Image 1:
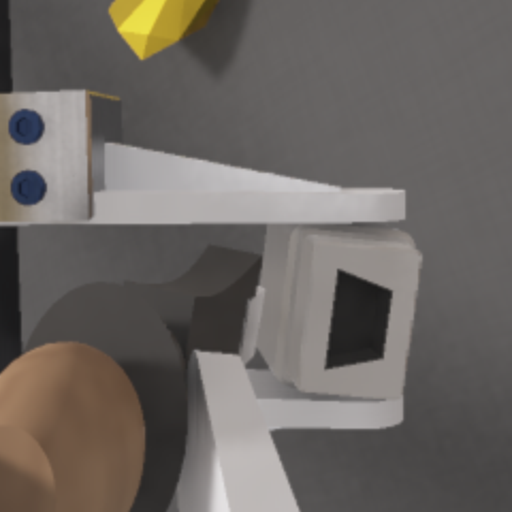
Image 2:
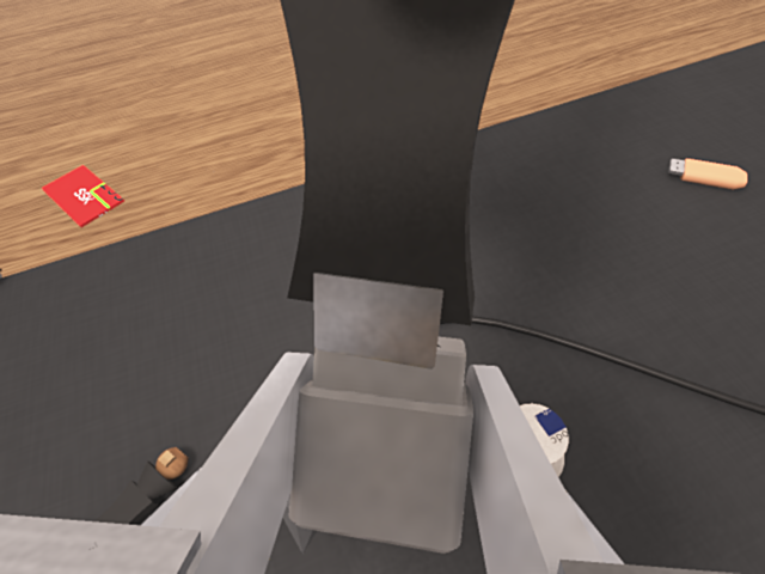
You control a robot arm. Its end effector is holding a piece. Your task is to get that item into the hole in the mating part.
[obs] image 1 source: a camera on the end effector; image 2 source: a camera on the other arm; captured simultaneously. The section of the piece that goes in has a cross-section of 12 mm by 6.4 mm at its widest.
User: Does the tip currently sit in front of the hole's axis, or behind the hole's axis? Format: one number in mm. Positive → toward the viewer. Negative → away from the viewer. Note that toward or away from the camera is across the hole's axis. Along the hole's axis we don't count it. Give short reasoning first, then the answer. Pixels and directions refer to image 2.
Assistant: Image 2: tip at (380, 343), hole at (395, 338)
Image 1: tip at (234, 315), hole at (359, 322)
Let g be the gap along the axis, d the offset away from image 2's camera, and s the offset to the right in image 2
s ≈ -1.6 mm
In image 2 it looks -0.7 mm out along the axis: 0.99 g + 0.14 d = -0.7
In image 1 it looks -11.4 mm out along the axis: 0.36 g + 0.71 d + 0.61 s = -11.4
Solving: g = 1.5 mm, d = -15.4 mm
=> 15.4
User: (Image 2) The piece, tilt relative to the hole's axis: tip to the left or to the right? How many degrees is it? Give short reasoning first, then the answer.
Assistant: Tip at (380, 343)
20 mm back along its center line: (391, 141)
If it were straight, that would be at (398, 148)
The difference has a component of 5.8 px to the left
At about 10.71 px/mm, that's 5.8 / 10.71 = 0.5 mm
Its tail end leans asin(0.5 / 20) = 1° that way, so its tip points to the right
=> 1 degree right
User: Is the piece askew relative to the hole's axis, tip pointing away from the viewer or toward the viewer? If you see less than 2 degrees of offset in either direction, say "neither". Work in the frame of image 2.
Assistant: Away
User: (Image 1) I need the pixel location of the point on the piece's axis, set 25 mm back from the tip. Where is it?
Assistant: (168, 368)
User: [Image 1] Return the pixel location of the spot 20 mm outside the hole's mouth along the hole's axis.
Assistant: (418, 370)
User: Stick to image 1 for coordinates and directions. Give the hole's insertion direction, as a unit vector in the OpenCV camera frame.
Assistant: [0.01, -0.13, 0.99]
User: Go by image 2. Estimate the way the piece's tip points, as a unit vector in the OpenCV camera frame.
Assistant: [-0.05, 0.91, 0.41]
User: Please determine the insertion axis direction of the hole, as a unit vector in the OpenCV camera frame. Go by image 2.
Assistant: [-0.09, 1.00, 0.04]
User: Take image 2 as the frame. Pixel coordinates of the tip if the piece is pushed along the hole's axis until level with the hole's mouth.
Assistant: (379, 358)
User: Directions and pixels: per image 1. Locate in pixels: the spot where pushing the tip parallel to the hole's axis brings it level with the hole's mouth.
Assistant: (232, 312)
